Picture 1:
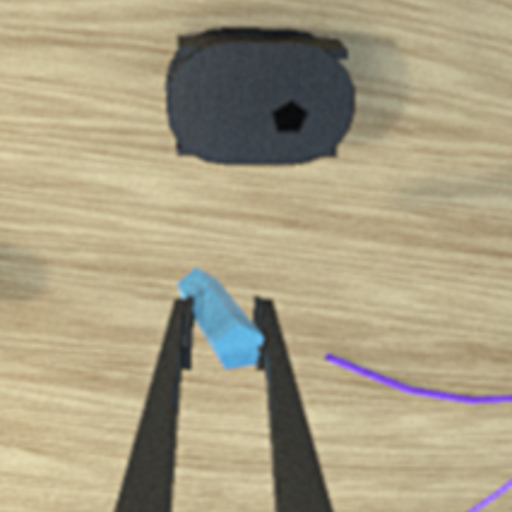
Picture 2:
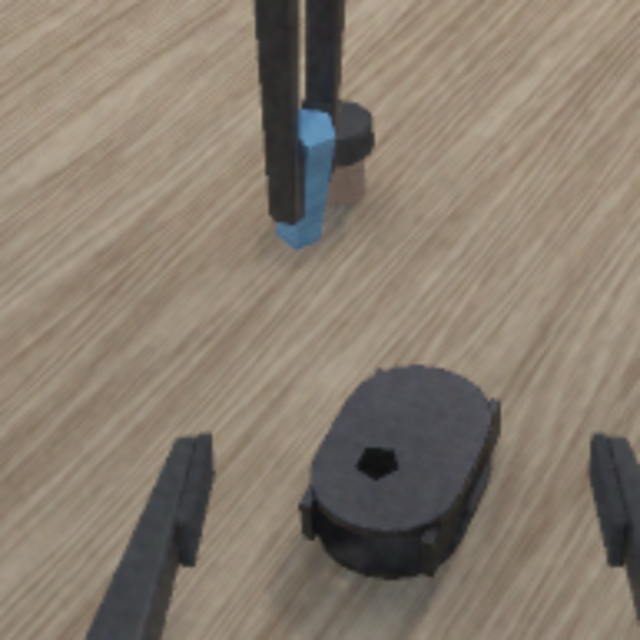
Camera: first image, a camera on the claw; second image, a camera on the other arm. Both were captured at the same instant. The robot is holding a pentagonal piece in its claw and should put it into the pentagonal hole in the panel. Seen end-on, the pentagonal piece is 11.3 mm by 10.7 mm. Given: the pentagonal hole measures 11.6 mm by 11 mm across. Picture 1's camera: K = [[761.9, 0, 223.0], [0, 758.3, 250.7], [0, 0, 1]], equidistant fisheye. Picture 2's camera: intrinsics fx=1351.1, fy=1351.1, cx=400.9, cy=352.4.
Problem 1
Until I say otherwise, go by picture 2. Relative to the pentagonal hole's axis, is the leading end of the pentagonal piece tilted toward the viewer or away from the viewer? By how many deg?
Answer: 16 deg away
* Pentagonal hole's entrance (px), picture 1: (289, 118)
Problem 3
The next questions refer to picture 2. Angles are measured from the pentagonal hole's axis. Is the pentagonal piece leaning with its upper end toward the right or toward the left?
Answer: Its upper end is leaning toward the right.
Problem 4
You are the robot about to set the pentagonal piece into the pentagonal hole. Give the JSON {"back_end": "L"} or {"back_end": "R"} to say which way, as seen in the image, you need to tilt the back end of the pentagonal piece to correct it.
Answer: {"back_end": "L"}
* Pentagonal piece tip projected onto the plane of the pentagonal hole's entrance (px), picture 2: (313, 356)
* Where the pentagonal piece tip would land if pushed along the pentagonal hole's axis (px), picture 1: (190, 209)
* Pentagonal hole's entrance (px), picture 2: (377, 463)
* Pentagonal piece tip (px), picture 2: (298, 231)
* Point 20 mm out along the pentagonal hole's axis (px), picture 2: (373, 409)
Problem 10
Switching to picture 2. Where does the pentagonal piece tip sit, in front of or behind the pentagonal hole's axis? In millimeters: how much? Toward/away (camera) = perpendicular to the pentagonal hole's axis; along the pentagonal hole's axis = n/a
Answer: 41.0 mm behind
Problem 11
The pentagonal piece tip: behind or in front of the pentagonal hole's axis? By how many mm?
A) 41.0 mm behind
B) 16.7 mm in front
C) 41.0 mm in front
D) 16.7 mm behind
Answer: A
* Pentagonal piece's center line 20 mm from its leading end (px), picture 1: (216, 314)
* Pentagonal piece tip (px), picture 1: (197, 287)
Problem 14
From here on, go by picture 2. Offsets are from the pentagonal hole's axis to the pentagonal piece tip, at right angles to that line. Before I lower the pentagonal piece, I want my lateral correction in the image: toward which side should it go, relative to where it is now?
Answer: The right.
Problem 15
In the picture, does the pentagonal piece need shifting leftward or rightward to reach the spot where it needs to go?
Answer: It needs shifting rightward.
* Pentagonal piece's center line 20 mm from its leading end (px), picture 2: (304, 183)
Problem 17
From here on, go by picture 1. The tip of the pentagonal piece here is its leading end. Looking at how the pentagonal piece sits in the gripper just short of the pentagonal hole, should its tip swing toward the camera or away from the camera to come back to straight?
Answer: Its tip should swing 12° toward the camera.
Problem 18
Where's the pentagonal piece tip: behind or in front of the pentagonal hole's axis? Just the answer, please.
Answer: Behind
